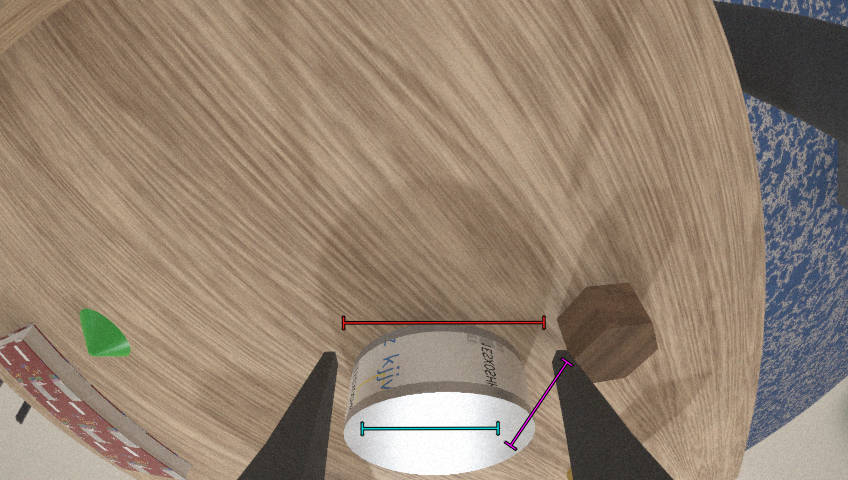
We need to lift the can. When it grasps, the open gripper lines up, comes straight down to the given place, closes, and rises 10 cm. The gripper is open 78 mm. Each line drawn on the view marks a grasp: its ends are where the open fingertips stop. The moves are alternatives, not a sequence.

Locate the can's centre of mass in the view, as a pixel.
(438, 409)

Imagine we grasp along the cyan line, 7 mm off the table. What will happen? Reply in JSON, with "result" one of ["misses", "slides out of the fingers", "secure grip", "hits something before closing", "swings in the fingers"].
{"result": "slides out of the fingers"}

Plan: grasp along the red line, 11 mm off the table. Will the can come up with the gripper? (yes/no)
no
